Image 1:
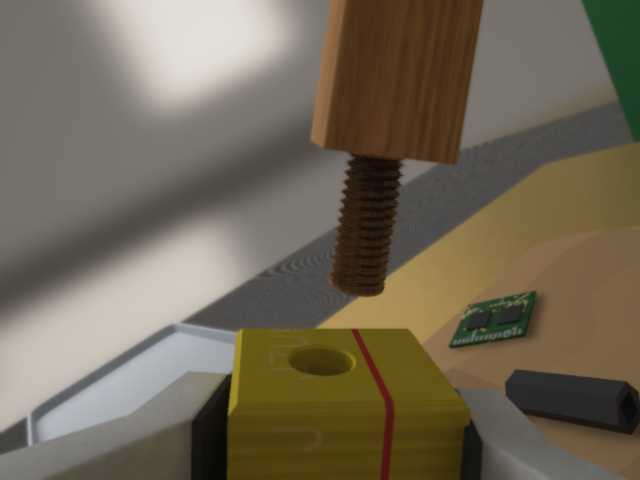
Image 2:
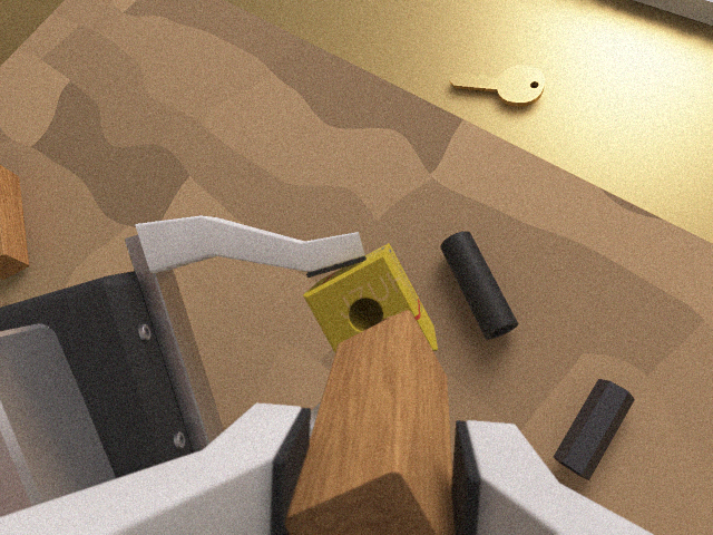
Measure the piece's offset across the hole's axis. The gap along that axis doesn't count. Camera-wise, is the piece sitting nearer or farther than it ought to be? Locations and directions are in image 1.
farther

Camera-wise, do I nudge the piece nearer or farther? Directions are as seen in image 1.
nearer

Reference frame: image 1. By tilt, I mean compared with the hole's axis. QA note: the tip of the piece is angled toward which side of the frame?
Left

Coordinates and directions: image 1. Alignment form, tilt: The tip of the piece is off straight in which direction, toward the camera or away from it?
The tip is off straight by 2° away from the camera.

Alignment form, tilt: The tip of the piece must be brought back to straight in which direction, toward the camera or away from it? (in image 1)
The tip must be brought back 2° toward the camera.

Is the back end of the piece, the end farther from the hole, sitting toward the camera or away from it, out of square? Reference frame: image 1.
Toward the camera

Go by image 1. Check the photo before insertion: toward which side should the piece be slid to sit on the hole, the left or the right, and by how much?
The left, 5.1 mm
